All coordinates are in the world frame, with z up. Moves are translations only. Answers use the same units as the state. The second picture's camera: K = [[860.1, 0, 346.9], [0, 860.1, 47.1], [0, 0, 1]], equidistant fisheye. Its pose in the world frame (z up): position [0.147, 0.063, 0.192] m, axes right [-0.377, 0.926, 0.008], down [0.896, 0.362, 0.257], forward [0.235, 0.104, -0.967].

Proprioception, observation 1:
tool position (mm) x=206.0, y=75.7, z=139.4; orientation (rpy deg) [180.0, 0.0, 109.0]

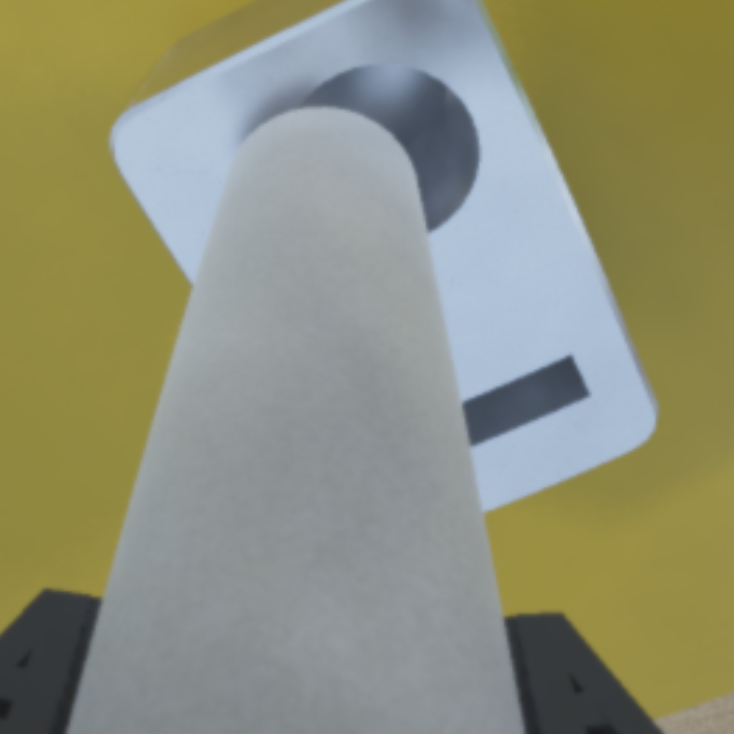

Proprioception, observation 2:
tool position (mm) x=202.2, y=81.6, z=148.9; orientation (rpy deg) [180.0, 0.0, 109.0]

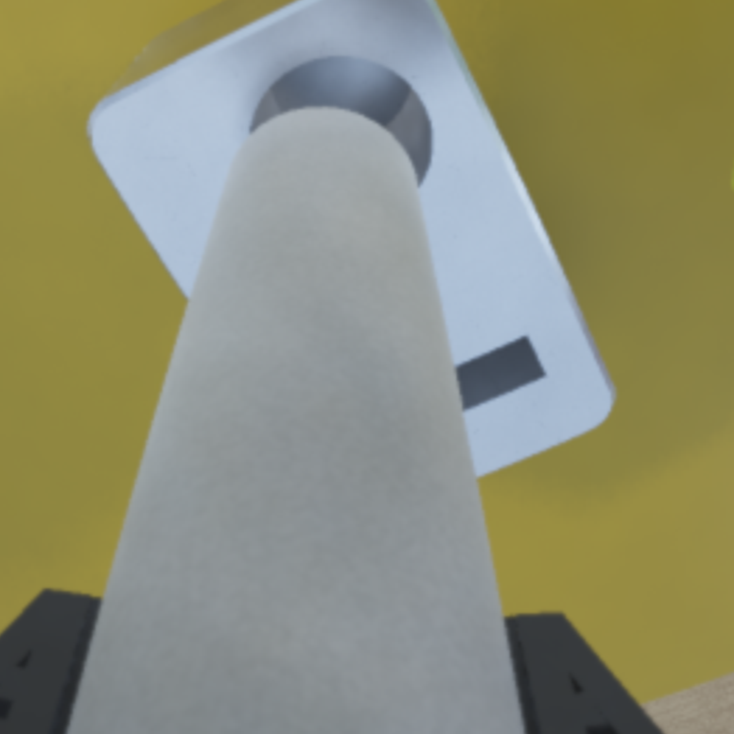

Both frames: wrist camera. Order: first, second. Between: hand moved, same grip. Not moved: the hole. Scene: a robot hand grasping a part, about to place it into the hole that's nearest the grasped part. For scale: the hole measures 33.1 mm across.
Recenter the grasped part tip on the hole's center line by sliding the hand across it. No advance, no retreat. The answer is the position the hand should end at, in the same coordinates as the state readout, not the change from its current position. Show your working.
Now at x=202.2, y=81.6, z=148.9
Move by x=-3.9, y=1.9, z=0.0
x: 202.2 - 3.9 = 198.3
y: 81.6 + 1.9 = 83.5
z: 148.9 + 0.0 = 148.9
So: x=198.3, y=83.5, z=148.9
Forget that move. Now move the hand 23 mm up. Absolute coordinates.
x=202.2, y=81.6, z=171.9
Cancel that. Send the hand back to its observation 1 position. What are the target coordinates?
x=206.0, y=75.7, z=139.4
